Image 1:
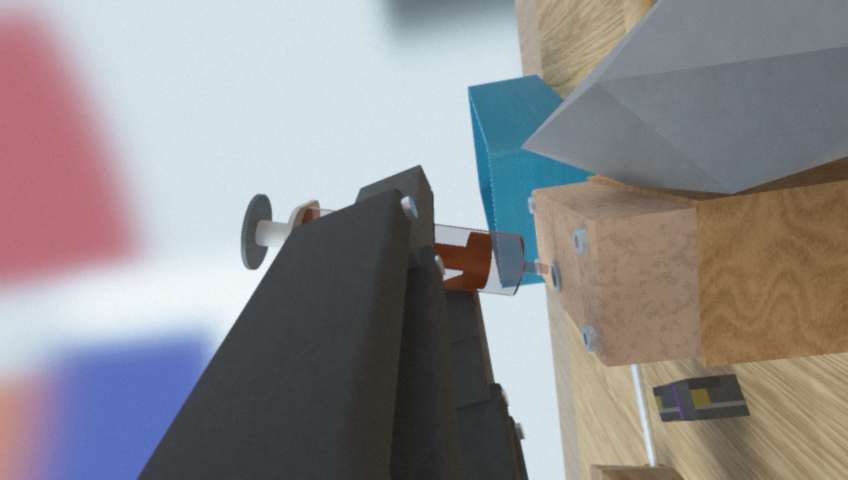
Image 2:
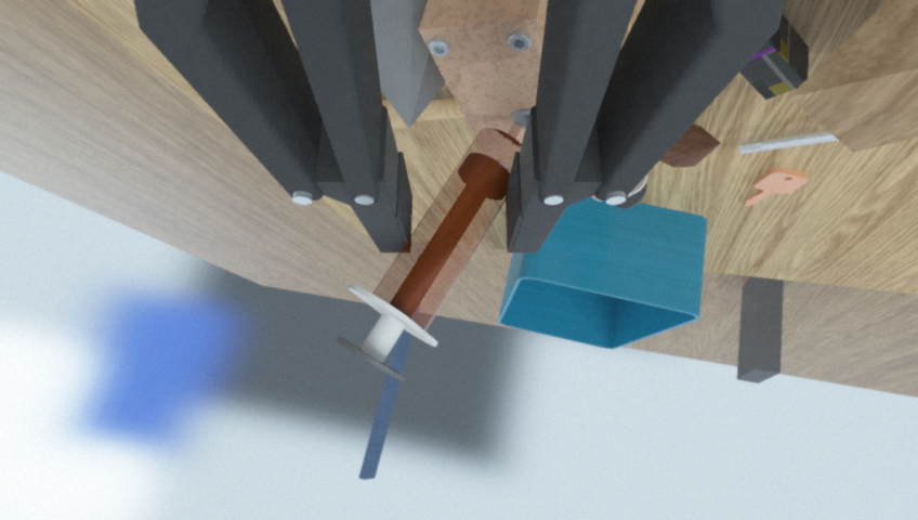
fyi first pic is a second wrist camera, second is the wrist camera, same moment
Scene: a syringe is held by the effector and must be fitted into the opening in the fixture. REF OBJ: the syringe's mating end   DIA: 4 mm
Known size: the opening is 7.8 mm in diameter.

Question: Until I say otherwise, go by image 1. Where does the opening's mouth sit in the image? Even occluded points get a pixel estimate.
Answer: [554, 276]

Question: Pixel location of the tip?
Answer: [547, 269]

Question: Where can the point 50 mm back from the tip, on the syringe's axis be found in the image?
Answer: [400, 250]

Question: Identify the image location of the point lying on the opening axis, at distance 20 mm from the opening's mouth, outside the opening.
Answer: [495, 284]

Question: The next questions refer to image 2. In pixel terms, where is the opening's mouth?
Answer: [528, 121]

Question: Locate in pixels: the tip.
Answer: [518, 124]

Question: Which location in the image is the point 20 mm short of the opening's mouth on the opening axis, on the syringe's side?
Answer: [517, 169]

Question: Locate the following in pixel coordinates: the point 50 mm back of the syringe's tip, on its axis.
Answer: [447, 236]

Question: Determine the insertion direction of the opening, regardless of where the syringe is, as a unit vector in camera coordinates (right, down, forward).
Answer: [0.23, -0.93, 0.28]

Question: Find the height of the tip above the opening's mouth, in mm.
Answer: 2 mm

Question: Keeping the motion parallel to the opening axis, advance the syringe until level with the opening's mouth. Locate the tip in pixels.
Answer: [519, 120]

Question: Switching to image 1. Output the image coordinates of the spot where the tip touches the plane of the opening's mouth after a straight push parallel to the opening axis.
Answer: [553, 268]

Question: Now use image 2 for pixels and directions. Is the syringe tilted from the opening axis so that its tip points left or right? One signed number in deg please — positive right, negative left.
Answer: +17.7

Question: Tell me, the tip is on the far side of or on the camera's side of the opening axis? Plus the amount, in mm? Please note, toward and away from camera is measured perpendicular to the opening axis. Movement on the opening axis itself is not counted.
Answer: 0 mm
